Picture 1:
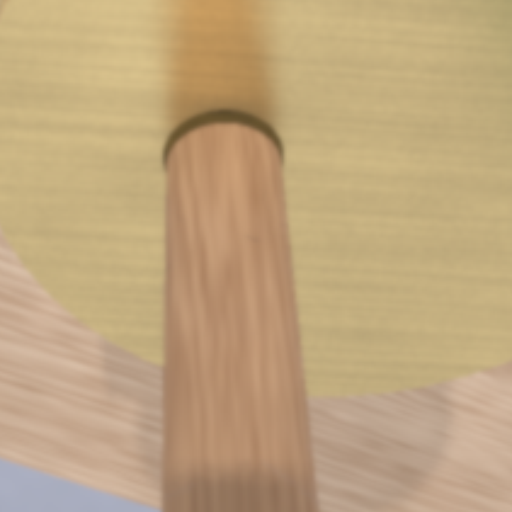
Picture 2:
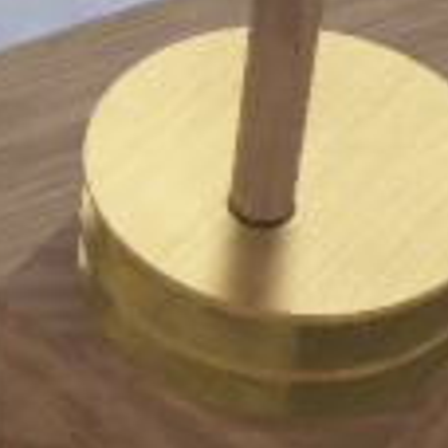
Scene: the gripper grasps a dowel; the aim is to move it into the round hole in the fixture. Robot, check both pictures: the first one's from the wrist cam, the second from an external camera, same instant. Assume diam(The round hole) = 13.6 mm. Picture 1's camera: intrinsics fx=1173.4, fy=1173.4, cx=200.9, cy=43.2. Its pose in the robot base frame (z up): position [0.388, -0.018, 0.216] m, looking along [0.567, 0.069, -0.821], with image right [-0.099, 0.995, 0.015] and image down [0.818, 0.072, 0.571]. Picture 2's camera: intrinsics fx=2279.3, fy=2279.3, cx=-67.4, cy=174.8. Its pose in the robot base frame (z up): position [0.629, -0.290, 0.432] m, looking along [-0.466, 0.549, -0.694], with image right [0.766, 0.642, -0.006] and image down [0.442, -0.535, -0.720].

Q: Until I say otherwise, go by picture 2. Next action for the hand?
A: It's lined up and straight, so slide it straight in.
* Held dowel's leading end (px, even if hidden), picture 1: (223,161)
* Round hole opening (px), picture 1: (223,157)
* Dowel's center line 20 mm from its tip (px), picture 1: (229,297)
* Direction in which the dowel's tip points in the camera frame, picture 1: [-0.02, -0.57, 0.82]
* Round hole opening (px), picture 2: (261,204)
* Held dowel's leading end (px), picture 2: (261,202)
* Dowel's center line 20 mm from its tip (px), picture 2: (271,127)
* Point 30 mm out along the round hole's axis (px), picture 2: (276,90)
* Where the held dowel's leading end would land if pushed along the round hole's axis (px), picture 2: (261,204)
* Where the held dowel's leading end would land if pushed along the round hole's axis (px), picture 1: (223,157)
